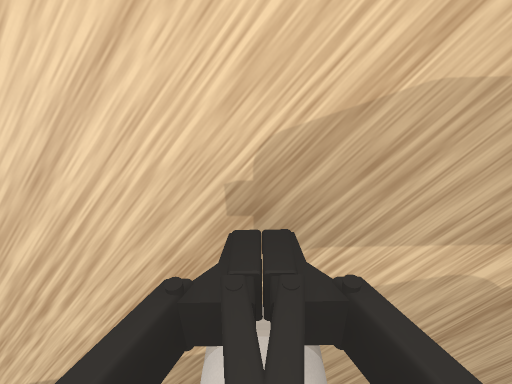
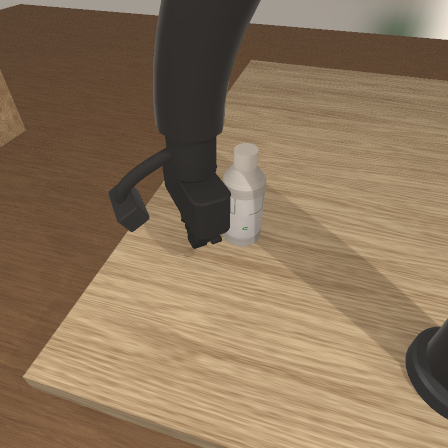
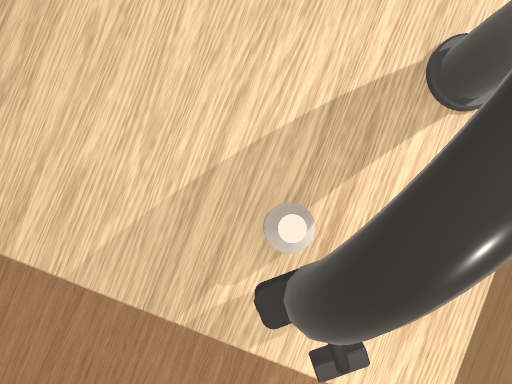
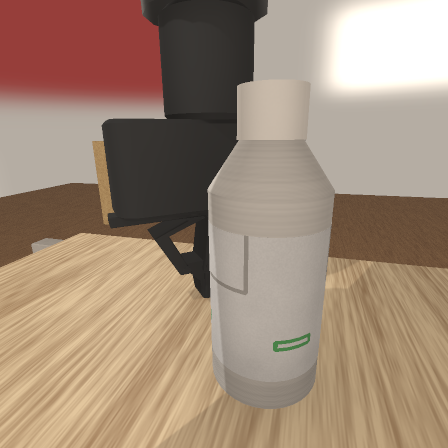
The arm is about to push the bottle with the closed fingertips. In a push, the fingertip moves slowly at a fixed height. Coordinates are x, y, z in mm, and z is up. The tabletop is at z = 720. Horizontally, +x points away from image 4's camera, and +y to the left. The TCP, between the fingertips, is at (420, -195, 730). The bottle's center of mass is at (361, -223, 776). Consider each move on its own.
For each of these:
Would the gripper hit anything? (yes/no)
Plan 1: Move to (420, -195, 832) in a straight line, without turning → no
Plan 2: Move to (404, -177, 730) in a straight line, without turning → no
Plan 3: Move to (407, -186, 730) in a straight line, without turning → no
